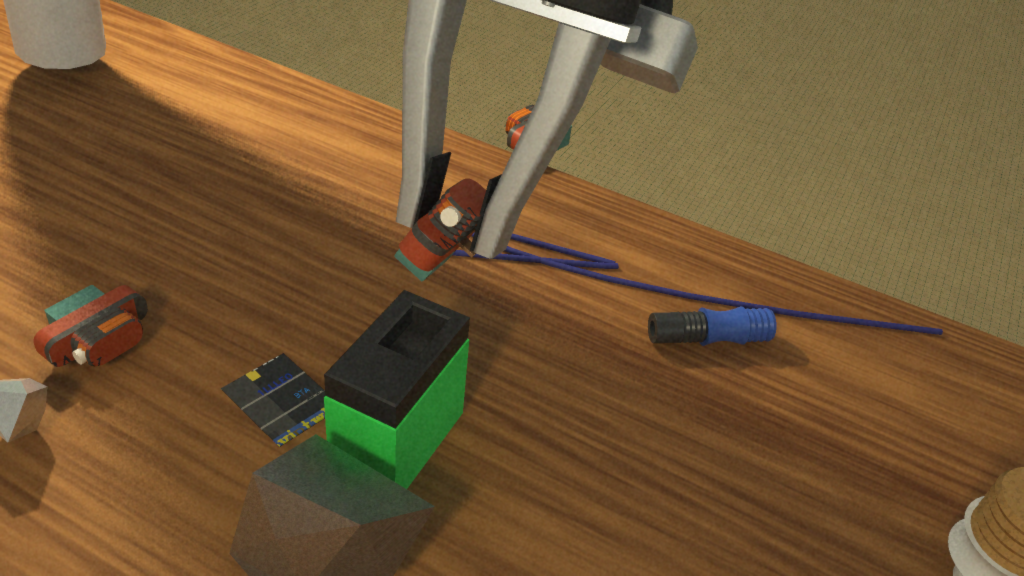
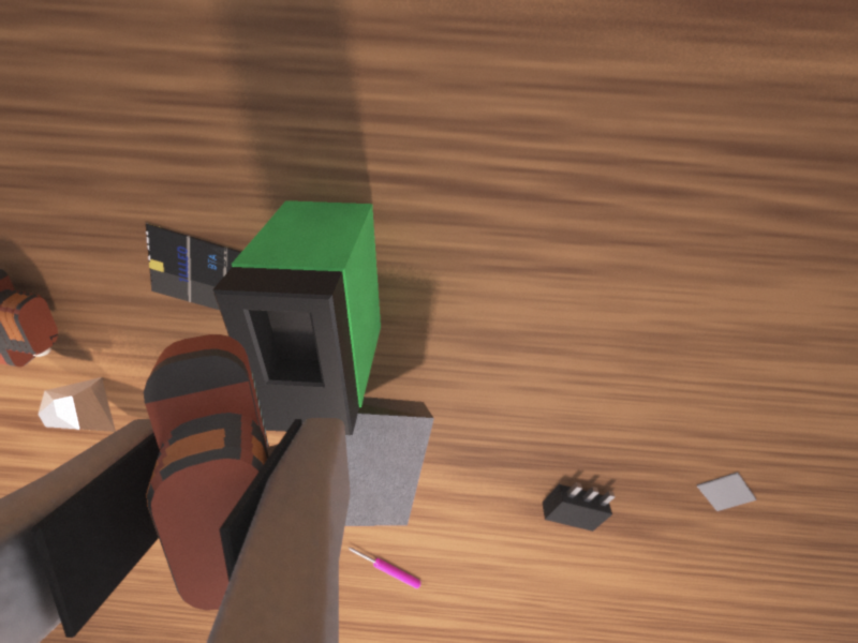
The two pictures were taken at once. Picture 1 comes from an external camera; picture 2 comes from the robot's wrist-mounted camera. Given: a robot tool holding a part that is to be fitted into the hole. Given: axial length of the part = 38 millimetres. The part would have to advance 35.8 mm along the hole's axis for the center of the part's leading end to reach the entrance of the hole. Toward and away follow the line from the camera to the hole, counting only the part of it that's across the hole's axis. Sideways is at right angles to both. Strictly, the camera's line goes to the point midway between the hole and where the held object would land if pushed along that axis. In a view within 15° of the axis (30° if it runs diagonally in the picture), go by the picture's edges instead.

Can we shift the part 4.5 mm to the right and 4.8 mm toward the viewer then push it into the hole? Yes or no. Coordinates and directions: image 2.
No. That move goes the wrong way. Swing the part's back end 12 deg to the left and 30 deg away from the viewer, pivoting on its leading end. Move the part 4.5 mm to the right and 4.8 mm away from the viewer. Then guide it straight in.

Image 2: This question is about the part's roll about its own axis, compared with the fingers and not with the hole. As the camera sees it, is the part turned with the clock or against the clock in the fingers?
against

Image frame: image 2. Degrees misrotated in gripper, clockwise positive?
-3°

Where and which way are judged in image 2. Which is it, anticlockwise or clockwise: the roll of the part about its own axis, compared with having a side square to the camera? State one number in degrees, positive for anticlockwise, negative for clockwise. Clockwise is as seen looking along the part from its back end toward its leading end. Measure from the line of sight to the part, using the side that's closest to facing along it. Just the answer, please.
14
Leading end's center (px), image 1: (420, 259)
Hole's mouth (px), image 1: (413, 329)
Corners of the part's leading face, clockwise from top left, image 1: (394, 256), (418, 238), (444, 262), (421, 281)
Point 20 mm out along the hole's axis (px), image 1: (414, 296)
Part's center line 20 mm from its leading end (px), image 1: (447, 227)
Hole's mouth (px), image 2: (286, 350)
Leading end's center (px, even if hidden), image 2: (228, 426)
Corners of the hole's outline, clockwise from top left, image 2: (247, 311), (308, 314), (321, 385), (267, 382)
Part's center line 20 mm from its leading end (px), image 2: (225, 474)
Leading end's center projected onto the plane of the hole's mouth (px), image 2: (278, 334)
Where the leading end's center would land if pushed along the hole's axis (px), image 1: (418, 320)

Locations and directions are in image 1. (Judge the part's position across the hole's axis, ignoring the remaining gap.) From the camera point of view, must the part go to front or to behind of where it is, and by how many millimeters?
To front, 6.3 mm

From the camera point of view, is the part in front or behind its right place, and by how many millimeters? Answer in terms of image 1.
Behind, 6.3 mm

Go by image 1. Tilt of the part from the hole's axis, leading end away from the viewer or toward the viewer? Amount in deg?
5 deg toward

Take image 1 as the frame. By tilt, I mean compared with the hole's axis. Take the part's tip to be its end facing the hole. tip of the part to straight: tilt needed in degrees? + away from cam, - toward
+5°
